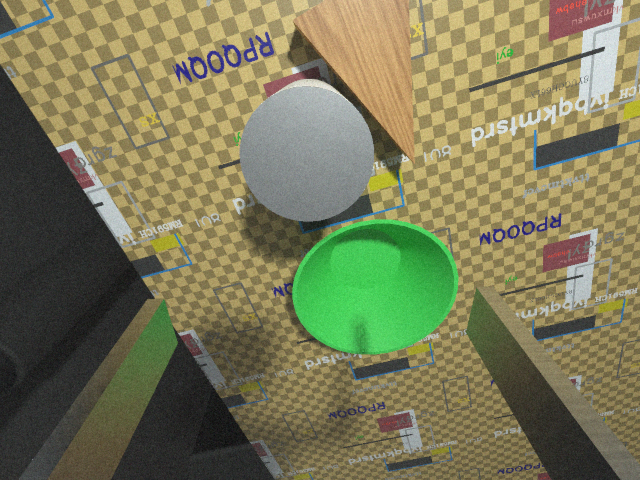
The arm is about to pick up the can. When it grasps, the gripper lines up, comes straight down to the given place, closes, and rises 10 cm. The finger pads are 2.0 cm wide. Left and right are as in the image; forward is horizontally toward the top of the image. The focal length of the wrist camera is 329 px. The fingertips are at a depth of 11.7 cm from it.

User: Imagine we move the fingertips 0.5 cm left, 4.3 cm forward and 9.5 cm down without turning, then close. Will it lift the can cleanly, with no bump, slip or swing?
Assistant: Yes.

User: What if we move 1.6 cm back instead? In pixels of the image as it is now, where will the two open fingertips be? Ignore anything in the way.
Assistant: [181, 351] and [460, 341]

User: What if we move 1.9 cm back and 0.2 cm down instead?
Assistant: [184, 352] and [456, 342]

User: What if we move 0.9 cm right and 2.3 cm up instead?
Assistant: [174, 371] and [533, 358]

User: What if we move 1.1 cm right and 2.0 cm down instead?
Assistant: [219, 285] and [476, 276]

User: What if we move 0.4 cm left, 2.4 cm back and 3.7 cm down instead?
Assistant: [202, 305] and [418, 298]

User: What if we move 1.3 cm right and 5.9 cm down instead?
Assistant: [240, 240] and [444, 233]

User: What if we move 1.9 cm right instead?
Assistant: [225, 318] and [521, 307]
